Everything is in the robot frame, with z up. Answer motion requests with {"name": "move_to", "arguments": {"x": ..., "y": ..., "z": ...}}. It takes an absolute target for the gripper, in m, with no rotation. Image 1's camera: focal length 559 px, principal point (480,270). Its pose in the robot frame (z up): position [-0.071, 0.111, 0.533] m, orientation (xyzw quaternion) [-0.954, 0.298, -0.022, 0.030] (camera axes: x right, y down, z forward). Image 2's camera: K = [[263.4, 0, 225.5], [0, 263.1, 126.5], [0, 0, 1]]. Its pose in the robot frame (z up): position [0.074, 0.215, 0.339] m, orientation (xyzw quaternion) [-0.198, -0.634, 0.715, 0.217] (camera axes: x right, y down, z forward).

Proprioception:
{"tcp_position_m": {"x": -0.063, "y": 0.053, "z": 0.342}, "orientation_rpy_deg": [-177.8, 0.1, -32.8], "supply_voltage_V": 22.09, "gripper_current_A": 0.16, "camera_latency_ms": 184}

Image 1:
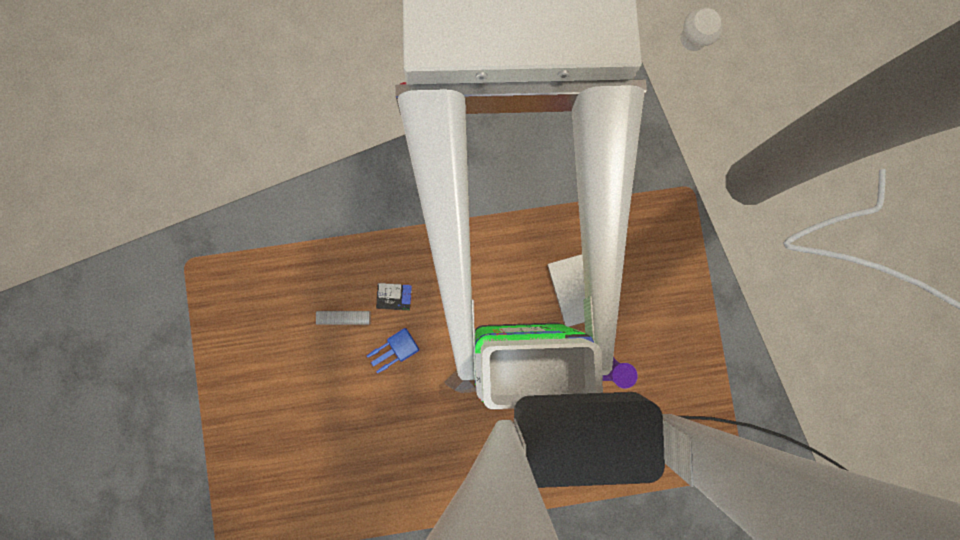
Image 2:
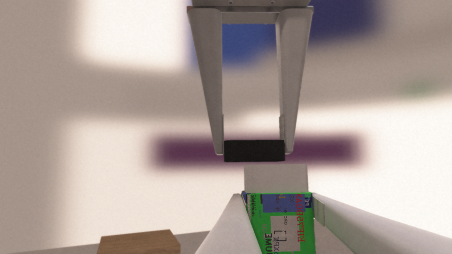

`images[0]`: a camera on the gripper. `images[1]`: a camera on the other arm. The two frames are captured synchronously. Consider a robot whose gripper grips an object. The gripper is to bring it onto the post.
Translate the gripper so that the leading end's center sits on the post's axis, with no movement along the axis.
{"name": "move_to", "arguments": {"x": -0.063, "y": 0.076, "z": 0.343}}
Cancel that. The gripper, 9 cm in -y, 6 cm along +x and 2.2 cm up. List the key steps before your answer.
Now at {"x": -0.063, "y": 0.053, "z": 0.342}
Move by {"x": 0.060, "y": -0.090, "z": 0.022}
x: -0.063 + 0.060 = -0.003
y: 0.053 - 0.090 = -0.037
z: 0.342 + 0.022 = 0.364
Answer: {"name": "move_to", "arguments": {"x": -0.003, "y": -0.037, "z": 0.364}}
